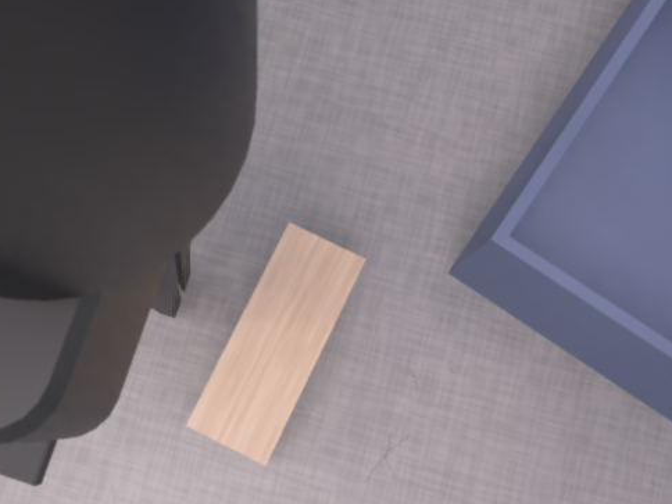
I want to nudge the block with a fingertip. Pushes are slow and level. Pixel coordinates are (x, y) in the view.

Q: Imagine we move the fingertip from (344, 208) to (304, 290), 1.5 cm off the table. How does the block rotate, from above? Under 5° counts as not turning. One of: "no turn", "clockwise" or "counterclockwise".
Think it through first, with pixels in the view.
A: In the view, it goes mostly down.
The center of mass is at (276, 345).
The push's line passes through the center of mass.
Pushing down, through the center of mass, slides it with almost no turn.
Answer: no turn
